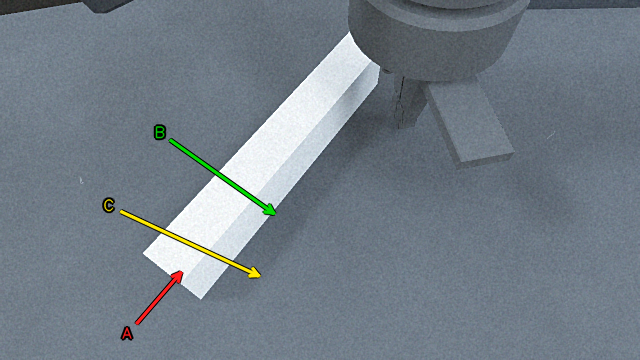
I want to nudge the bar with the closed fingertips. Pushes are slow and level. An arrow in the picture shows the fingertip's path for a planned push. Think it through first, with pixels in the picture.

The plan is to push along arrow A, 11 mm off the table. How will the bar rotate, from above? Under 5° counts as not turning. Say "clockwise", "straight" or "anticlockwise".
Center of mass: (282, 152)
Path: (137, 323) to (180, 273)
The line of the push goes through the center of mass.
That leaves almost no lever to turn it.
Answer: straight
